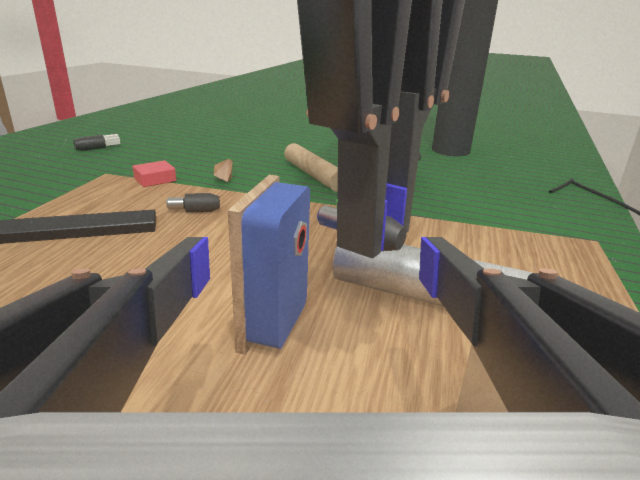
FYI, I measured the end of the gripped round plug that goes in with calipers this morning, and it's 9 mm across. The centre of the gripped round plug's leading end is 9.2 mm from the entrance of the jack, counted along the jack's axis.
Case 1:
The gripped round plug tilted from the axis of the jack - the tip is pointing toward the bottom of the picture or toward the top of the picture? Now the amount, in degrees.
up, 8 deg

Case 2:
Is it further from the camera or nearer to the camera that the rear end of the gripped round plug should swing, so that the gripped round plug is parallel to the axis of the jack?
further

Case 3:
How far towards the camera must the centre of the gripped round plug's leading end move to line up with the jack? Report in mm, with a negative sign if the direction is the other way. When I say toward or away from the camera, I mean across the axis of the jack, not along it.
-7.7

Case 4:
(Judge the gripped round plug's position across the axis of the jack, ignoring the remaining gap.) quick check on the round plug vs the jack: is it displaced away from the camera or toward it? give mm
toward the camera, 7.7 mm

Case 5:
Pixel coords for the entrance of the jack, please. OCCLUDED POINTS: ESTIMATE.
(301, 239)

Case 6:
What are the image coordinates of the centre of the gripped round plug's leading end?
(321, 214)

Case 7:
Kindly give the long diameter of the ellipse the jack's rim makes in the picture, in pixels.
20 px

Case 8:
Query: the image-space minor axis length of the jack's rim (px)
5 px

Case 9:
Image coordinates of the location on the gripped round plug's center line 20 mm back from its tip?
(359, 226)

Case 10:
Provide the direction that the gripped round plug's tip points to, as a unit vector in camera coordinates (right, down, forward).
[-0.81, -0.27, 0.52]

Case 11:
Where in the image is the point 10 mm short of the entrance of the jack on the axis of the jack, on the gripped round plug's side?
(322, 242)

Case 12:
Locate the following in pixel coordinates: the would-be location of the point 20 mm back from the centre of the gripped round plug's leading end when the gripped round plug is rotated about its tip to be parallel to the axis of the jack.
(365, 221)
